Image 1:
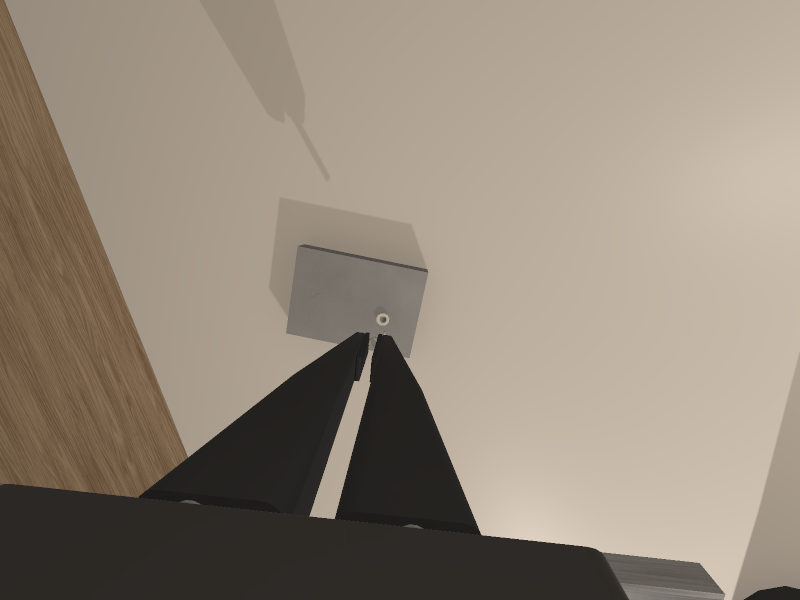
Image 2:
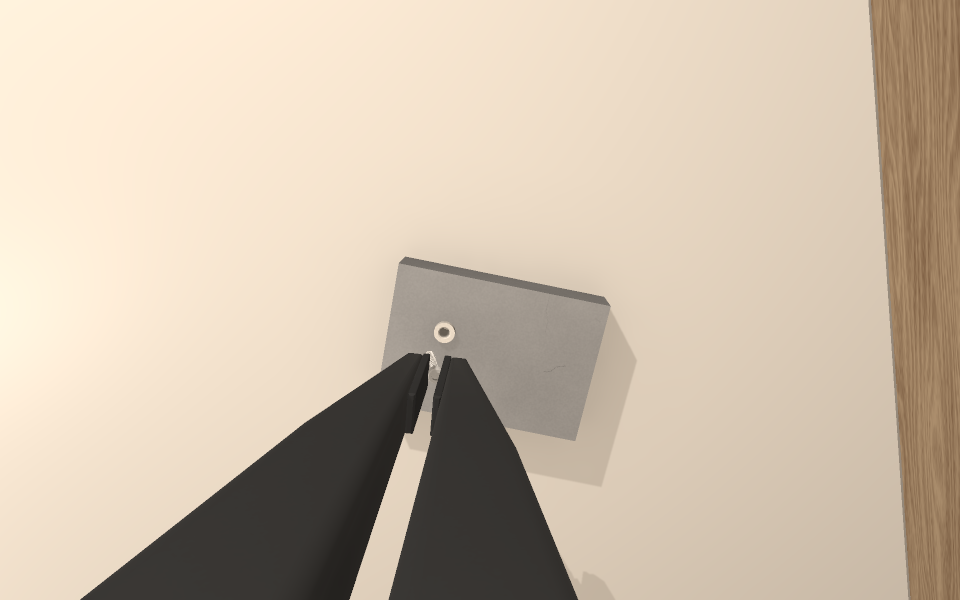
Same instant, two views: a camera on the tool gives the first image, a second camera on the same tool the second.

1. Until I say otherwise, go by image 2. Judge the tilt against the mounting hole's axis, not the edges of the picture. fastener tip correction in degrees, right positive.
12.5
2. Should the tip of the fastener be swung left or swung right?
It should be swung right.
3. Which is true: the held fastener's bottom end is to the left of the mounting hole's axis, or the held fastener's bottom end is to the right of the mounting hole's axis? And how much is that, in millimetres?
left, 2.2 mm
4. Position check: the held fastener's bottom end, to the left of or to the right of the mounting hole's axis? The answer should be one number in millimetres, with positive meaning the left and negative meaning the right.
2.2
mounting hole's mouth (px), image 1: (382, 319)
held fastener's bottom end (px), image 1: (383, 333)
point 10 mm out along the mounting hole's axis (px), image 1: (381, 324)
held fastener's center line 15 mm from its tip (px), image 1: (373, 342)
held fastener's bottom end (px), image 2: (429, 355)
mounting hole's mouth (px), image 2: (444, 333)
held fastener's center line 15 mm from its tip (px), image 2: (435, 373)
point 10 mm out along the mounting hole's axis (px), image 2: (441, 342)
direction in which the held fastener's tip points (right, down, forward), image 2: [-0.18, -0.27, 0.95]
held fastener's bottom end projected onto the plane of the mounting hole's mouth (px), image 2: (437, 332)
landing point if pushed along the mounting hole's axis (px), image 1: (386, 320)
